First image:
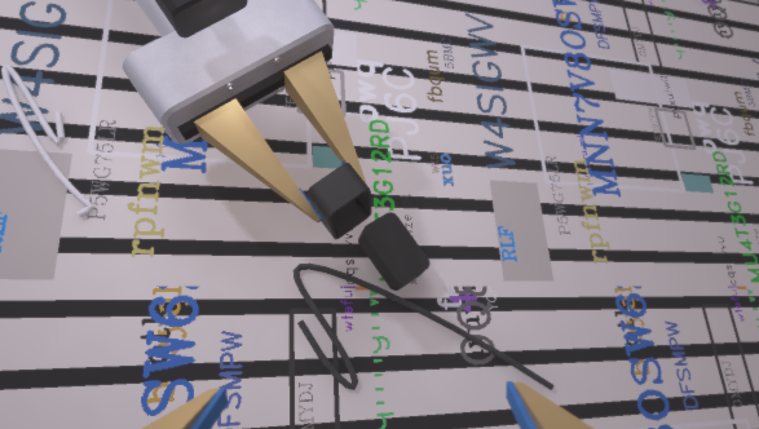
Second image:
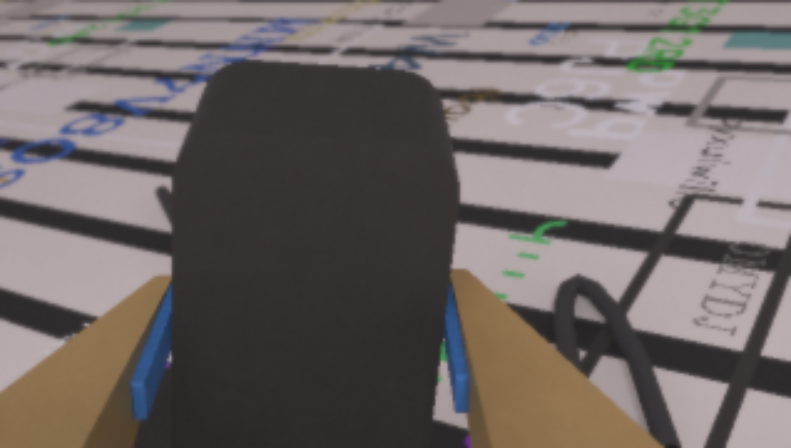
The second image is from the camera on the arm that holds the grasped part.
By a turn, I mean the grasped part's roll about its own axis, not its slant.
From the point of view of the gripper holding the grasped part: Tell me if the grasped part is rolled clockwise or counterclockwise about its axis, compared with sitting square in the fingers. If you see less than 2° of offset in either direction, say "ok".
Clockwise
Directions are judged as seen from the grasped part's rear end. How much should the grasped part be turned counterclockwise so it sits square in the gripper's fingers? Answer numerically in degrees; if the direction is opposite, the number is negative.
5
